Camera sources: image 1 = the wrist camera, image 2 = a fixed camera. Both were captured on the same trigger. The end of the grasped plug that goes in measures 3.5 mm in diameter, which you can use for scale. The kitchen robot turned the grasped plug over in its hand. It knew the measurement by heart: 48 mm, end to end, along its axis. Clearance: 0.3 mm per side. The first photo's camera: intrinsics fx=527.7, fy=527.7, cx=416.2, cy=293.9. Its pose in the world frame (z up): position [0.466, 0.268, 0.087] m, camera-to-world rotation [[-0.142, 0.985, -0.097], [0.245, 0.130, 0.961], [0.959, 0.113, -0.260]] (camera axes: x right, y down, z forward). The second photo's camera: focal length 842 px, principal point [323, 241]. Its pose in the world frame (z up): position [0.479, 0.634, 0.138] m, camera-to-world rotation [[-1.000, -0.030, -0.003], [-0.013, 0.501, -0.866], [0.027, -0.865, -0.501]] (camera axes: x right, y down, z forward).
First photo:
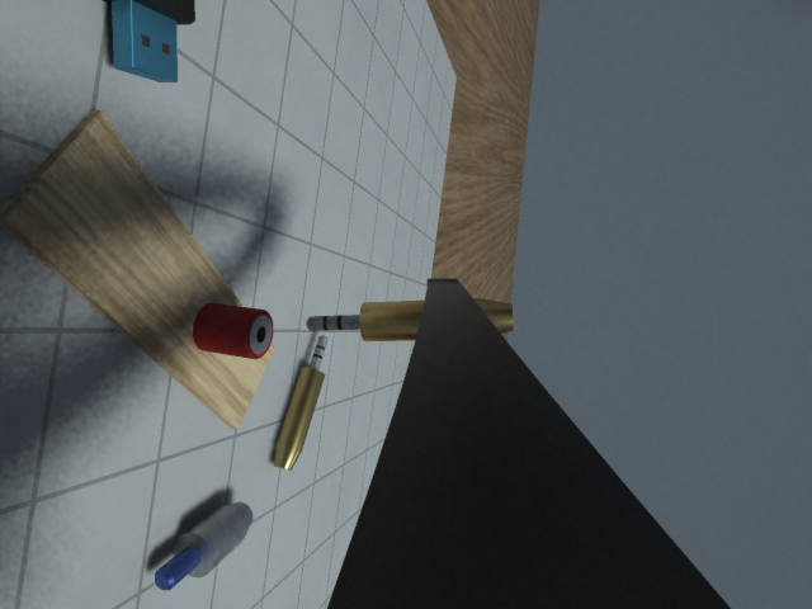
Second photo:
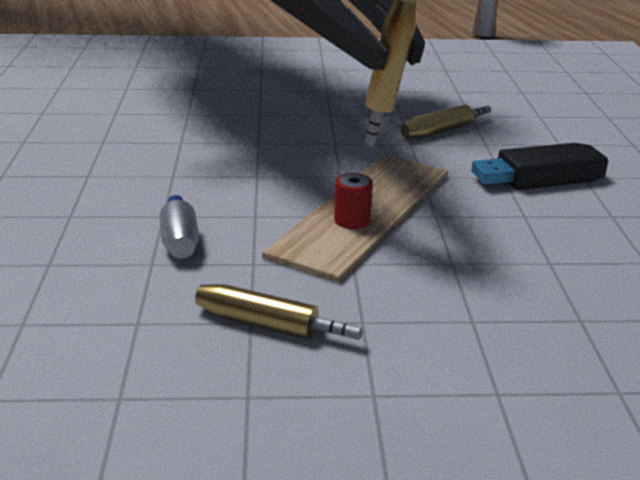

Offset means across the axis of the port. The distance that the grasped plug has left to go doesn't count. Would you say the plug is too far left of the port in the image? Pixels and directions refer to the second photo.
No
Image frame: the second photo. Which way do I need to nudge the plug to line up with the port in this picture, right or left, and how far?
Left, 4.3 mm
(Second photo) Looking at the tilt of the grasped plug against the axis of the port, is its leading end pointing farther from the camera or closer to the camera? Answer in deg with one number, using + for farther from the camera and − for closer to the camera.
+4
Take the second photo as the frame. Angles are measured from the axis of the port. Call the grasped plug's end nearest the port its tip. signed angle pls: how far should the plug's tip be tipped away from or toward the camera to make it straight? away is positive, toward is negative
-4°
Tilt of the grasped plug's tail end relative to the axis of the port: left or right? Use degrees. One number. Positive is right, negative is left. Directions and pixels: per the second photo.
+10
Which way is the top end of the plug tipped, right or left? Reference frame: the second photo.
It's tipped right.
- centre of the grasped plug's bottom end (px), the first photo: [308, 323]
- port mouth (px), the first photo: [261, 334]
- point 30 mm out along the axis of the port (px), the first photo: [374, 351]
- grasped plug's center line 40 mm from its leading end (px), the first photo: [475, 318]
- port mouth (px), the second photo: [354, 180]
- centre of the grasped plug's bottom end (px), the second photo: [369, 144]
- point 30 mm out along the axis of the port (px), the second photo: [358, 93]
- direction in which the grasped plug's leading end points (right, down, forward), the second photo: [-0.19, 0.80, 0.56]
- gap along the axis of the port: 12.6 mm
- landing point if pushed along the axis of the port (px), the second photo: [367, 179]
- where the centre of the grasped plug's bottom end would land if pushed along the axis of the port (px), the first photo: [262, 317]
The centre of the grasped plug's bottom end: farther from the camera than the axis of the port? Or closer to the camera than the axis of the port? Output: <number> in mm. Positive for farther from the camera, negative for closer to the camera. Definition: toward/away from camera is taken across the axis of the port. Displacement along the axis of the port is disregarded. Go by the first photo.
-0.9
